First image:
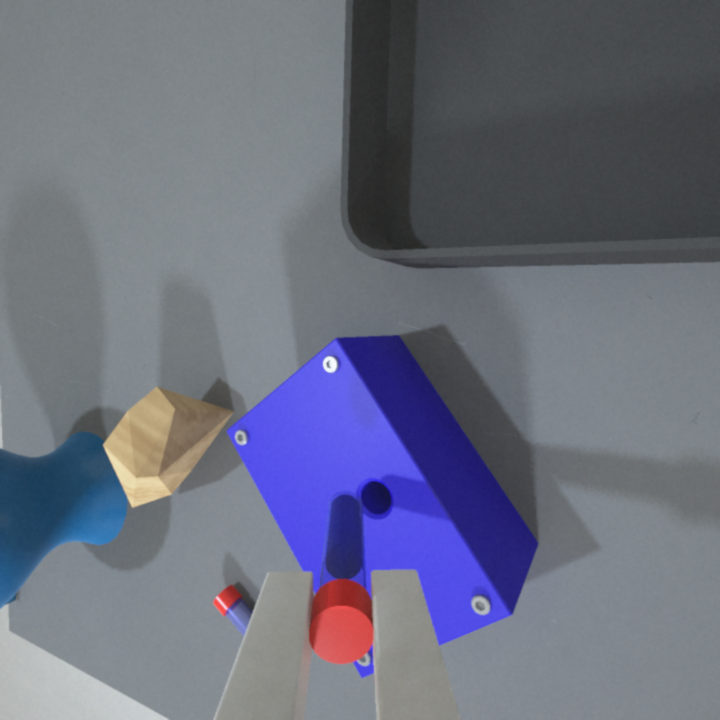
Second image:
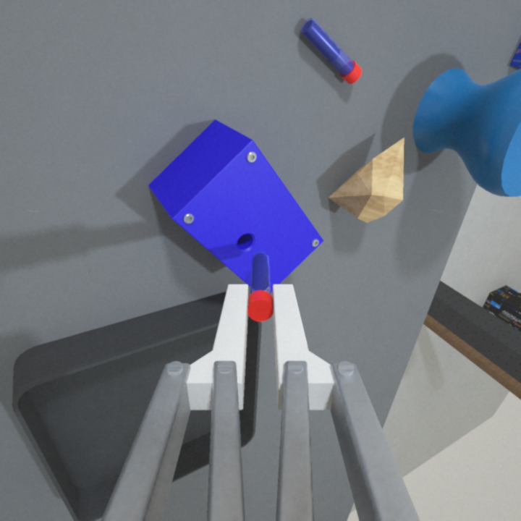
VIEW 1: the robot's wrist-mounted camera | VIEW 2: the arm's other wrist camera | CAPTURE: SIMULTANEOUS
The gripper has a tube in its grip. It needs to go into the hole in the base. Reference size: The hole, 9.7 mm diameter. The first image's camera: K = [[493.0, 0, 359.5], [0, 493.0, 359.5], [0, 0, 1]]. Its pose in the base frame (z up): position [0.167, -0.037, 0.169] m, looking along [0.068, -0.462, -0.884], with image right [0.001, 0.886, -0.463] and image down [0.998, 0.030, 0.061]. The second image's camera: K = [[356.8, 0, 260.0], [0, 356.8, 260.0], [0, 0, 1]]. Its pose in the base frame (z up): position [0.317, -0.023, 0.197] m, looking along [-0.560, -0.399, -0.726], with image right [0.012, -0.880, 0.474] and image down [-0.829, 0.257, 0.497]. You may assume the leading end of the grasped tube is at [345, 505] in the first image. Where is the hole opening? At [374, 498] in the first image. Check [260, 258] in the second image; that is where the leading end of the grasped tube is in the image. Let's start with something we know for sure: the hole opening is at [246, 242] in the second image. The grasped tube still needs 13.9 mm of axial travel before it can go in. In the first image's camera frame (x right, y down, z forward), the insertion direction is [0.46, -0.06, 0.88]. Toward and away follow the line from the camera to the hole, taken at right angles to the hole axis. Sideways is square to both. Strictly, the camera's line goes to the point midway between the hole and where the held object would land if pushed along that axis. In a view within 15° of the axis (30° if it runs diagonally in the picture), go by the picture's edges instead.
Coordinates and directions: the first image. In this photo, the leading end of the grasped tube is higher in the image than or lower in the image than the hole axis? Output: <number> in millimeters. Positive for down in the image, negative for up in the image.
-3

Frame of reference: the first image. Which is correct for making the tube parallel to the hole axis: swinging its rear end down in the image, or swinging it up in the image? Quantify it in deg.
22° up

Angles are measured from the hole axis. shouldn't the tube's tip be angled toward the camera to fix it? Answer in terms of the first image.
yes
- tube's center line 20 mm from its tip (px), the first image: [344, 547]
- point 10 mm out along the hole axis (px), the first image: [357, 510]
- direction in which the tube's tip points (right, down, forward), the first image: [-0.01, -0.17, 0.99]
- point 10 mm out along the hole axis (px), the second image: [254, 251]
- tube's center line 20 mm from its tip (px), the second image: [260, 277]
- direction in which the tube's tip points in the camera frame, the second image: [0.00, -0.47, 0.88]
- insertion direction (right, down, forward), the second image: [-0.47, -0.50, 0.73]
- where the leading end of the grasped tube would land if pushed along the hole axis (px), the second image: [248, 245]
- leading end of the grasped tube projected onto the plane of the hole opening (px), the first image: [369, 489]

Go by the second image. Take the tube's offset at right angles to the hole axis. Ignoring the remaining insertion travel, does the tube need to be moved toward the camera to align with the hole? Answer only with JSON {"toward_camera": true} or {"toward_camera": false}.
{"toward_camera": true}

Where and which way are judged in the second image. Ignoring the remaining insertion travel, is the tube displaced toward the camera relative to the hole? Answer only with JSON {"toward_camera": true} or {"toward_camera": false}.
{"toward_camera": false}
